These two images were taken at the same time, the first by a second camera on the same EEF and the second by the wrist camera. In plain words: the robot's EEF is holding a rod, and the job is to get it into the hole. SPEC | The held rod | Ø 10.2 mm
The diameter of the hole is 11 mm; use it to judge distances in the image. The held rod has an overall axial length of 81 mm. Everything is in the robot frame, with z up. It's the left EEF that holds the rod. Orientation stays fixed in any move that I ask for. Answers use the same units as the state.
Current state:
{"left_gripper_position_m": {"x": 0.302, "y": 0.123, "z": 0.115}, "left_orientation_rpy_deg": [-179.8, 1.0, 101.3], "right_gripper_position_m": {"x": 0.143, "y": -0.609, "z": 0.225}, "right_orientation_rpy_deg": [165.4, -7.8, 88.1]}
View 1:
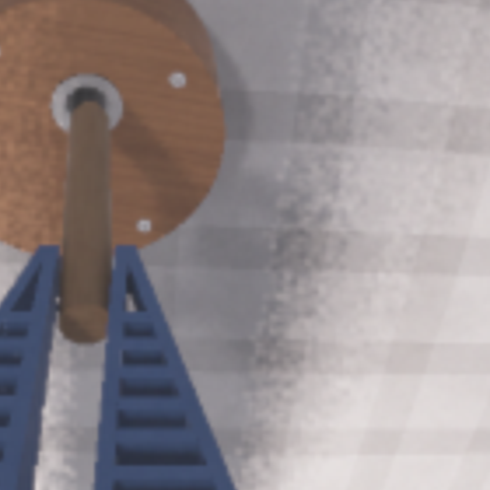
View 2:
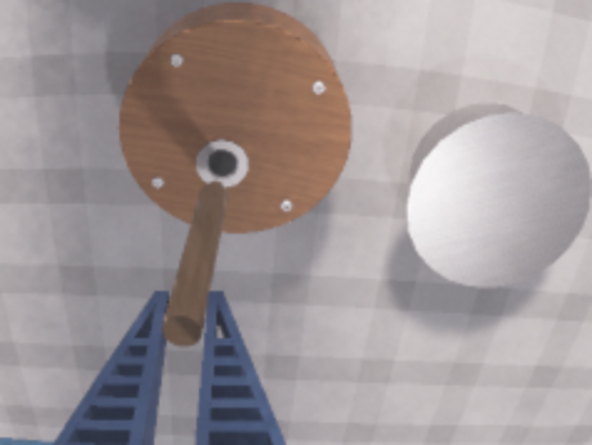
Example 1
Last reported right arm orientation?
[165.4, -7.8, 88.1]
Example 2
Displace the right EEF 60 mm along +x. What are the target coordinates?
{"x": 0.203, "y": -0.609, "z": 0.225}
